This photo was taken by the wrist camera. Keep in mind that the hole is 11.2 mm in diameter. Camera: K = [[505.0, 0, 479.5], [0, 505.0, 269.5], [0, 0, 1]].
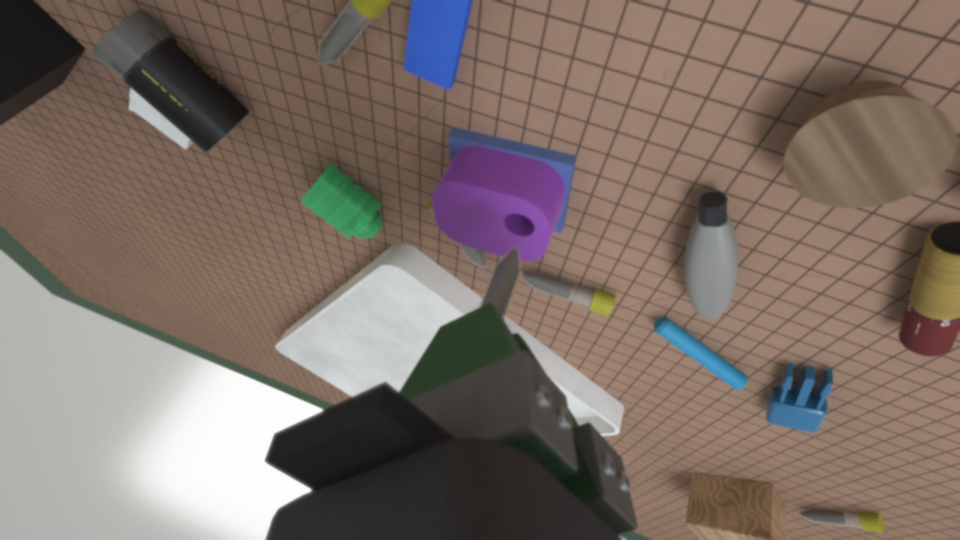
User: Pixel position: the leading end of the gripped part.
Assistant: [515, 248]
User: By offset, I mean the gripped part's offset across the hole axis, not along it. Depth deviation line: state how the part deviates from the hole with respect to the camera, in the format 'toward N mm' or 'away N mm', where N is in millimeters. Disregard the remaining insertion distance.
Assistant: toward 11.5 mm
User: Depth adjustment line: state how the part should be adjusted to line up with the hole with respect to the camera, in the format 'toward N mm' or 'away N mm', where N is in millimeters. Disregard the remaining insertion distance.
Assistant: away 11.5 mm
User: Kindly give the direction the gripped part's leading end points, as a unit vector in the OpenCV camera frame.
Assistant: [0.33, -0.79, 0.51]
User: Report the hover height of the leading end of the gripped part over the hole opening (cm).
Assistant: 1.90 cm
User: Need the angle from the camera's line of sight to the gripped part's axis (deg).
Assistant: 56 degrees
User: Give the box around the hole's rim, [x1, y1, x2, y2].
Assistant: [504, 213, 534, 236]
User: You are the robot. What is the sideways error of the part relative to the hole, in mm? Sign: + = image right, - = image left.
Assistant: +2.2 mm
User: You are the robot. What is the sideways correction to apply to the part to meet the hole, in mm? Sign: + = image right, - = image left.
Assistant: -2.2 mm
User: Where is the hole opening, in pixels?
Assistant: [519, 225]
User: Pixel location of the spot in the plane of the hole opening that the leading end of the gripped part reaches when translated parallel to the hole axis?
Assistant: [534, 207]
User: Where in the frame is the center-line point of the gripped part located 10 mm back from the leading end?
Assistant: [506, 274]
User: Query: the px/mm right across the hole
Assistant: 2.9
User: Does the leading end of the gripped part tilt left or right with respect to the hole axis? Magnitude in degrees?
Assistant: Left, 2 degrees
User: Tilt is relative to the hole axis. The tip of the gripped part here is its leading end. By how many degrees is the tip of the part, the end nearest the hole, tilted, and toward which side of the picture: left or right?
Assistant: 2° to the left
